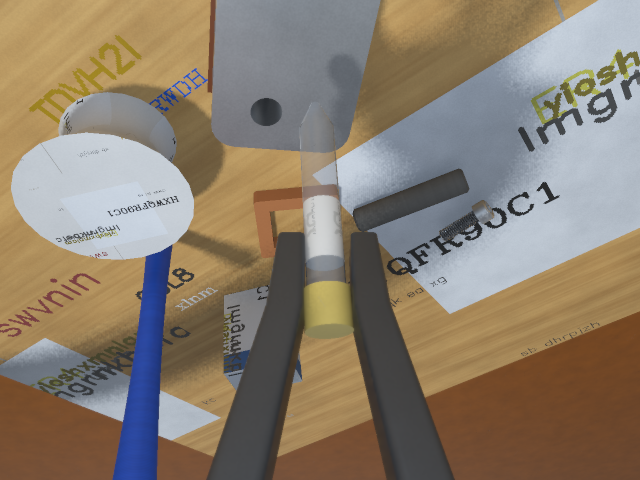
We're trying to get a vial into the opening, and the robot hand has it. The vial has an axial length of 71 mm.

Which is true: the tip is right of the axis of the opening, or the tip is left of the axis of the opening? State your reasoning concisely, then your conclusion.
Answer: Tip at (315, 104), opening at (266, 112)
Gap along the axis ≈ 34.4 mm
Pushed straight in, it lands at (303, 53)
Its miss has a component of 45.8 px right
Scale that way ≈ 2.81 px/mm
Offset = 45.8 / 2.81 = 16.3 mm
So: right
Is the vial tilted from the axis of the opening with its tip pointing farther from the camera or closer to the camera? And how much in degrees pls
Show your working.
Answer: Tip at (315, 104)
50 mm back along its center line: (324, 255)
If it were straight, that would be at (339, 211)
The difference has a component of 49.6 px farther from the camera
At about 2.93 px/mm, that's 49.6 / 2.93 = 16.9 mm
Its rear end leans asin(16.9 / 50) = 20° that way, so its tip points closer to the camera
So: 20° closer
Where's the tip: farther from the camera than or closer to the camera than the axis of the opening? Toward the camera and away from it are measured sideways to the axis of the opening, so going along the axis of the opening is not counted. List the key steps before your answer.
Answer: Tip at (315, 104), opening at (266, 112)
Gap along the axis ≈ 34.4 mm
Pushed straight in, it lands at (303, 53)
Its miss has a component of 52.2 px closer to the camera
Scale that way ≈ 2.58 px/mm
Offset = 52.2 / 2.58 = 20.2 mm
So: closer
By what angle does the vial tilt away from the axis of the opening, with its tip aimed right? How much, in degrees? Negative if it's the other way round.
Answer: +6
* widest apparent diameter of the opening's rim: 32 px
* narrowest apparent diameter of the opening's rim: 28 px
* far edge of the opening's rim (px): (269, 125)
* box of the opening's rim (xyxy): [250, 98, 282, 126]
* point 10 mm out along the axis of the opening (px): (267, 126)
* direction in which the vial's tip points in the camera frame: [-0.05, -0.89, 0.45]
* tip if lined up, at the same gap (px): (272, 167)
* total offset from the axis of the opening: 26.0 mm
